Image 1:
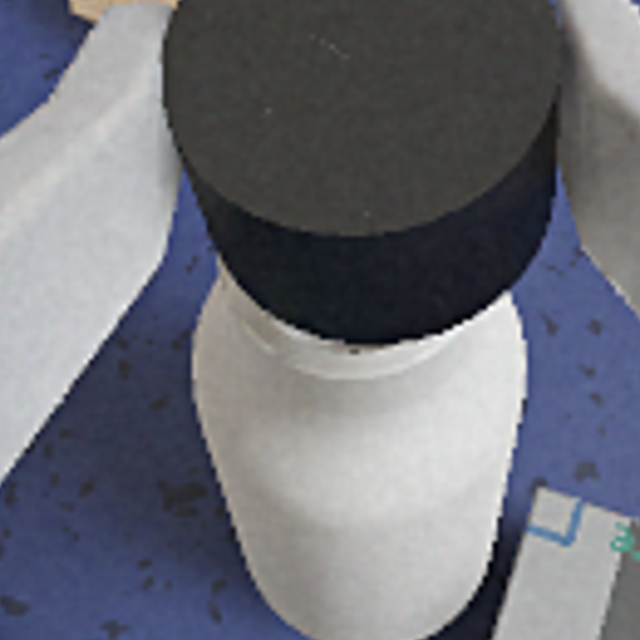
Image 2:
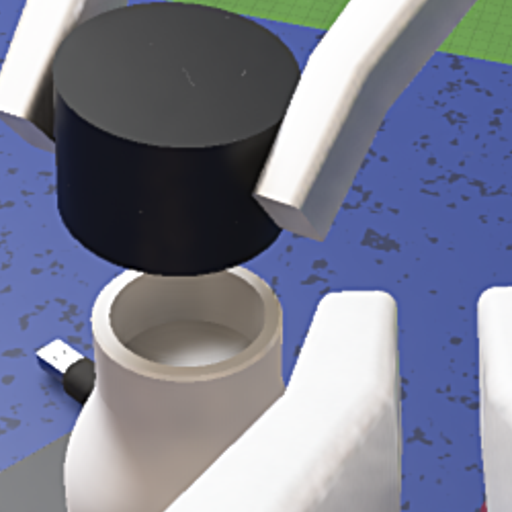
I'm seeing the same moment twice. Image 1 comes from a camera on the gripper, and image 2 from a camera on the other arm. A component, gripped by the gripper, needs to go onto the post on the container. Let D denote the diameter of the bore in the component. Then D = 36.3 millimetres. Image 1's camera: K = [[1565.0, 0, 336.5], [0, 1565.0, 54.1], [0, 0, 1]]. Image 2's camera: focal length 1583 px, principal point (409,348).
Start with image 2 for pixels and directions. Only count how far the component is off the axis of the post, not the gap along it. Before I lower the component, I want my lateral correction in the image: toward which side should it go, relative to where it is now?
The right.
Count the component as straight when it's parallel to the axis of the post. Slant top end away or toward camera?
away
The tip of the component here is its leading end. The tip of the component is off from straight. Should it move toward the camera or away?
toward
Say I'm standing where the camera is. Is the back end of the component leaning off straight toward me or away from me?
Toward
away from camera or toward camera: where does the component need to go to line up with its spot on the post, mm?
toward camera, 3.8 mm
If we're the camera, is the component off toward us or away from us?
away from us
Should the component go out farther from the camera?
No
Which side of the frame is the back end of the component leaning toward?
Right
